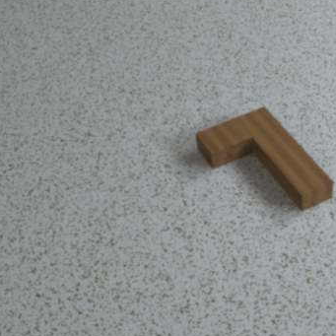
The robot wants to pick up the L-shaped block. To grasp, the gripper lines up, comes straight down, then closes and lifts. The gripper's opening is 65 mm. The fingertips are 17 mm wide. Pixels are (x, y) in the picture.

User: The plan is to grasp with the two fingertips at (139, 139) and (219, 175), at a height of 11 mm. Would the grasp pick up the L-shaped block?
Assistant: No.
